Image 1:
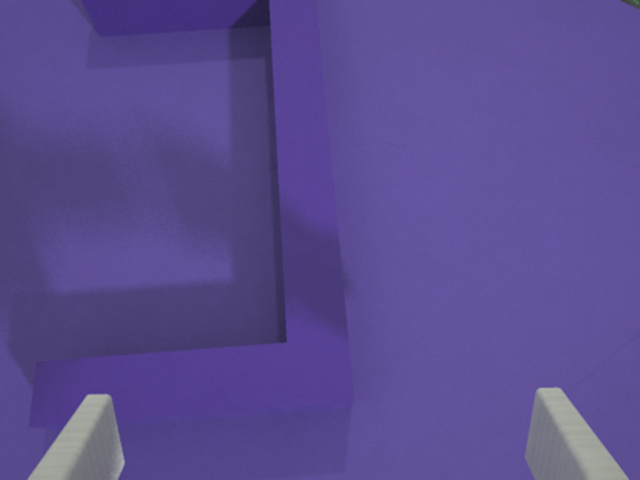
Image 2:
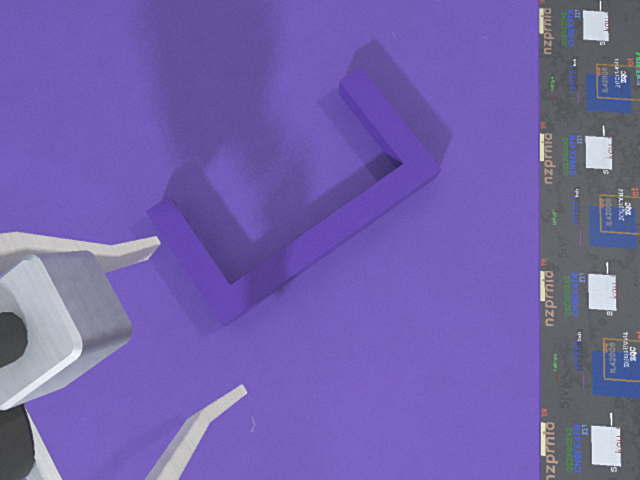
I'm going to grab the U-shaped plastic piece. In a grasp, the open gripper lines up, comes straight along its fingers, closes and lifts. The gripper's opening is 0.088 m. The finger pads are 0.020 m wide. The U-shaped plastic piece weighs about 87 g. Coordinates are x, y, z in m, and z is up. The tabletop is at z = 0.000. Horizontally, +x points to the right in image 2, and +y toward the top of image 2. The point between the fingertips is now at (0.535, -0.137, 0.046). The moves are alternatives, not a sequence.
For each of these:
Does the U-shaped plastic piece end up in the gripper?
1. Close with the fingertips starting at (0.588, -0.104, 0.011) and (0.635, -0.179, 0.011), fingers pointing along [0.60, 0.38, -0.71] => No
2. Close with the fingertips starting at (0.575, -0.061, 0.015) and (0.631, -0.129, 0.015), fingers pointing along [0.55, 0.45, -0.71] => Yes
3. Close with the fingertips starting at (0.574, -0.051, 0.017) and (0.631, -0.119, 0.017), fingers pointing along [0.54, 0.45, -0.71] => Yes
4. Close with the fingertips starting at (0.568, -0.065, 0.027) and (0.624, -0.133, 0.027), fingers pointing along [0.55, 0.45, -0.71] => No
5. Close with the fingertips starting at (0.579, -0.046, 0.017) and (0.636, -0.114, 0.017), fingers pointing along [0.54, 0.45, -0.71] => Yes
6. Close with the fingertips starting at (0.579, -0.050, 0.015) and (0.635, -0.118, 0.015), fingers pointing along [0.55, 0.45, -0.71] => Yes
